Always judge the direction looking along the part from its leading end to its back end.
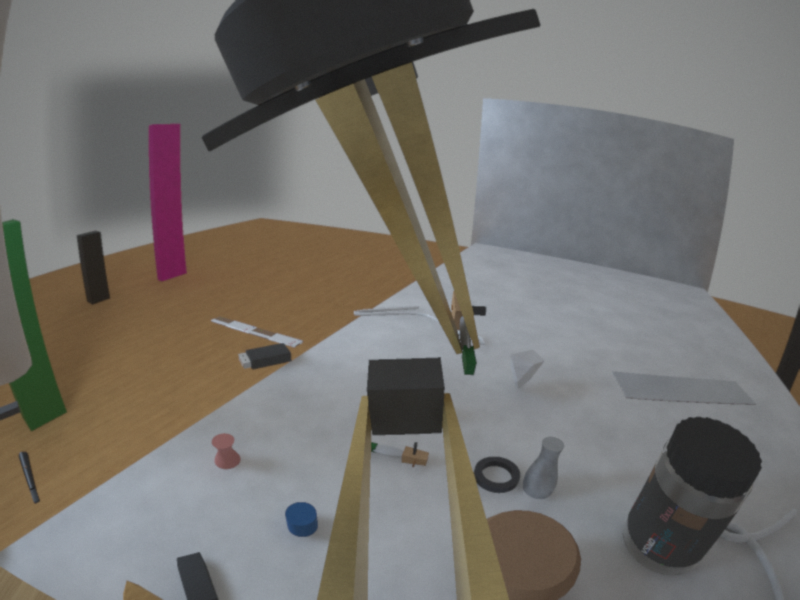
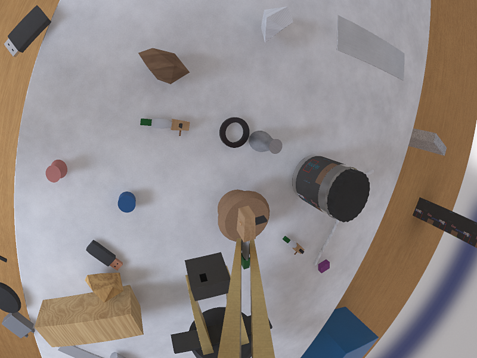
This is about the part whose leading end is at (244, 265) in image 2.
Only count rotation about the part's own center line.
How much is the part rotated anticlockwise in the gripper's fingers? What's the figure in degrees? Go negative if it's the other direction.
-23.0

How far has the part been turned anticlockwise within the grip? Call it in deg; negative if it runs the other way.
-23.0
